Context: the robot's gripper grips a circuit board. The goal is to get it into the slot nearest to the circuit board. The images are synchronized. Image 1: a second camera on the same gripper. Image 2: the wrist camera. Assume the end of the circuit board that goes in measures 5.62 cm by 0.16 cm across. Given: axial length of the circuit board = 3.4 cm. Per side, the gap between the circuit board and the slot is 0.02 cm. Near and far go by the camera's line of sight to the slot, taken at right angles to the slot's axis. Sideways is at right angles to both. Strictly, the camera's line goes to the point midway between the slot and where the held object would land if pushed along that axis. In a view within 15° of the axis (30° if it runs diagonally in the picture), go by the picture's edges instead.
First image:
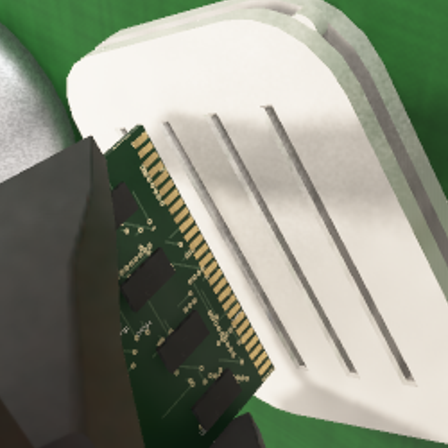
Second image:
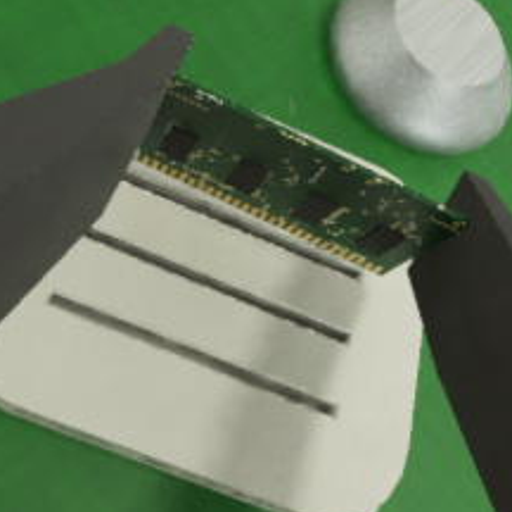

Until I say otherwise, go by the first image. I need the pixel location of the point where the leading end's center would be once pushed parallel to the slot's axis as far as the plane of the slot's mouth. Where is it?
(223, 239)

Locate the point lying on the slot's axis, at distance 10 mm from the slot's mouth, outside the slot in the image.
(203, 286)

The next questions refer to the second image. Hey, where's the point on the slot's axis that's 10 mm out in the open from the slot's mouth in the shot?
(254, 205)

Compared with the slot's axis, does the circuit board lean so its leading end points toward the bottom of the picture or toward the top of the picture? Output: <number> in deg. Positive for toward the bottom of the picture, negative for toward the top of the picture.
-2.2

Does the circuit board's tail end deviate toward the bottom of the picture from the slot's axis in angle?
Yes

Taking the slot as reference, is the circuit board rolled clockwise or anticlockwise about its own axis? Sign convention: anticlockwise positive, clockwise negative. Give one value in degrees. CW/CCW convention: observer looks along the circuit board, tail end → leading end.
-2.3

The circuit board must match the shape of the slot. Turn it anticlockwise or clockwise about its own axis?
Anticlockwise

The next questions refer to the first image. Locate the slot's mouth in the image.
(236, 252)

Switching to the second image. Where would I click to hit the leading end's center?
(260, 215)

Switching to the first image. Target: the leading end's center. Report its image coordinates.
(210, 252)

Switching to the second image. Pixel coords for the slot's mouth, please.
(238, 223)

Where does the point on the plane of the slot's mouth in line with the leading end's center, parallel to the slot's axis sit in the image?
(254, 222)

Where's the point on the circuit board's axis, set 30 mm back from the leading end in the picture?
(315, 160)

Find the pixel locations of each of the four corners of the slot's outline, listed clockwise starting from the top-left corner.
(115, 165), (359, 269), (358, 279), (111, 174)

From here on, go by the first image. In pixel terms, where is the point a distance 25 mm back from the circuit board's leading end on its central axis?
(124, 341)

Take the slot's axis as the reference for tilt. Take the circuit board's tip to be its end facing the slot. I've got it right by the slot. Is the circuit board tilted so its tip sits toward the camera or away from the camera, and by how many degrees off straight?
Tip away from the camera, 2.0°

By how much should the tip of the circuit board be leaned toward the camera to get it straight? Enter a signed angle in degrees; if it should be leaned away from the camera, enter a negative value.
2.0°
